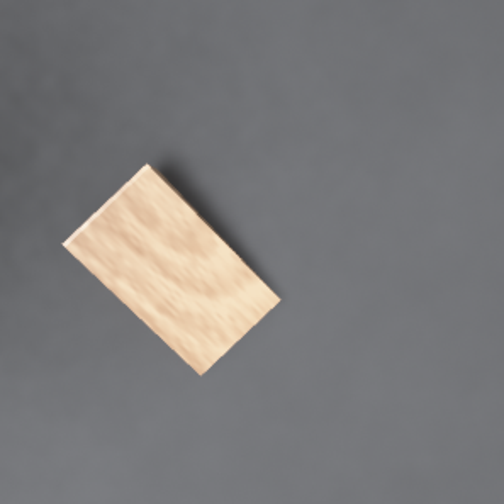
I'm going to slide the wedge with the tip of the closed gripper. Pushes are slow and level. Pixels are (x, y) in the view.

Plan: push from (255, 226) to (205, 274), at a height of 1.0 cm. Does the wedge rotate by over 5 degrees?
Yes.
